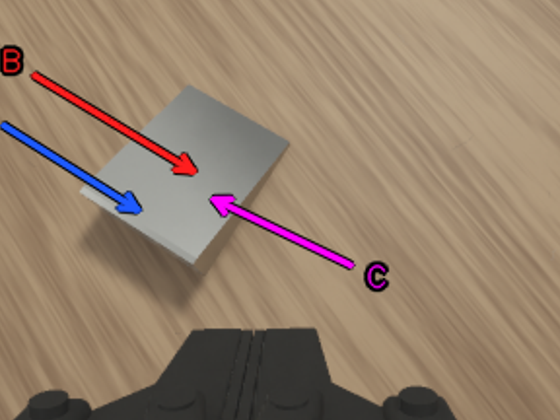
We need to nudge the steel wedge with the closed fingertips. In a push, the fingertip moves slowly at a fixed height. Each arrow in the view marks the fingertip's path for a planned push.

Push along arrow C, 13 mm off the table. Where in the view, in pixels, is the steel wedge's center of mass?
[181, 187]

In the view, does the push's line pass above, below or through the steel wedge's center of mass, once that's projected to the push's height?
Through it

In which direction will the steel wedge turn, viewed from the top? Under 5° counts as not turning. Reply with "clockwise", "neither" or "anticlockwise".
neither
